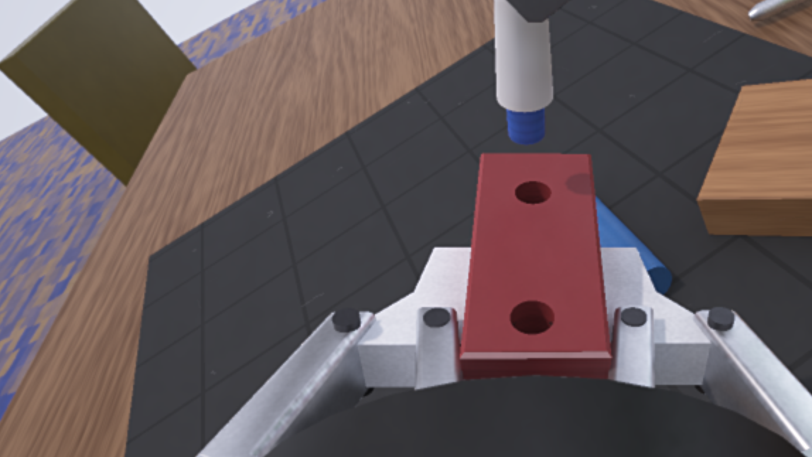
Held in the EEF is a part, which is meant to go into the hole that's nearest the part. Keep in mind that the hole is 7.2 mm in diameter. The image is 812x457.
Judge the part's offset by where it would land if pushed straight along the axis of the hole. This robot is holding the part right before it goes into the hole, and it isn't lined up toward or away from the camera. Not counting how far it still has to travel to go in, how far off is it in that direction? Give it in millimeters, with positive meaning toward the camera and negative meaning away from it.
-3.7 mm

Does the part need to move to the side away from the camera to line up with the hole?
No

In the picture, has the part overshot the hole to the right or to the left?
It has overshot to the left.

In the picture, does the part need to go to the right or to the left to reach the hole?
It needs to go to the right.

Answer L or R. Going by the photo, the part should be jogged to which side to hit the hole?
R

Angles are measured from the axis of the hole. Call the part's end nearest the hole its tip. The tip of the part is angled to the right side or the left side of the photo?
It is angled to the right side.

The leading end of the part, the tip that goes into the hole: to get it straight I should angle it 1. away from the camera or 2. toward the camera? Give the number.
2
